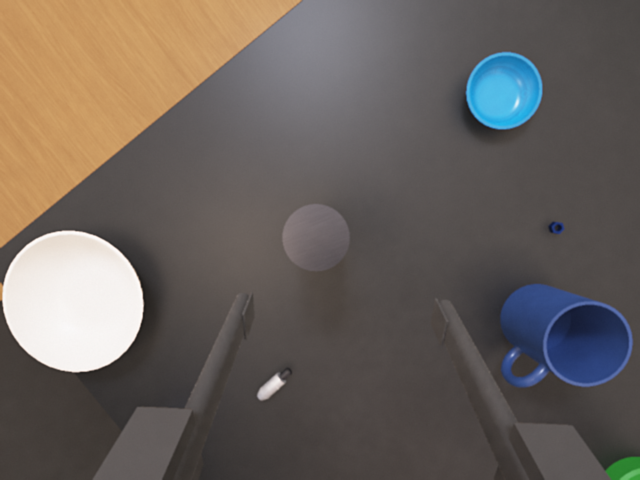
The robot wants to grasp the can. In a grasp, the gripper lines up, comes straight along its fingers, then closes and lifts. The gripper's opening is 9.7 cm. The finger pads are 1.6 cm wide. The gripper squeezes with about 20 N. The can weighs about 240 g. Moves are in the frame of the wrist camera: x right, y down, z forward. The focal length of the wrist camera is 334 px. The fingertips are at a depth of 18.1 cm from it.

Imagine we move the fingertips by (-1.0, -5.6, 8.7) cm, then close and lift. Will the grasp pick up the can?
Yes.

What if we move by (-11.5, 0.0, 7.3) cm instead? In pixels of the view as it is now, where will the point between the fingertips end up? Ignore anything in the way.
(184, 288)

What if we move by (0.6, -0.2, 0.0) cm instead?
(353, 304)

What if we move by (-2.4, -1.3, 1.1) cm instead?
(299, 281)

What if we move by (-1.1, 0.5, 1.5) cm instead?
(323, 311)

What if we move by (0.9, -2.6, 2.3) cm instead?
(354, 258)

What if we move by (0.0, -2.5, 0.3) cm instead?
(342, 260)

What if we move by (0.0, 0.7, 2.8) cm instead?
(339, 310)

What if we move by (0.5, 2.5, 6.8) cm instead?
(343, 322)
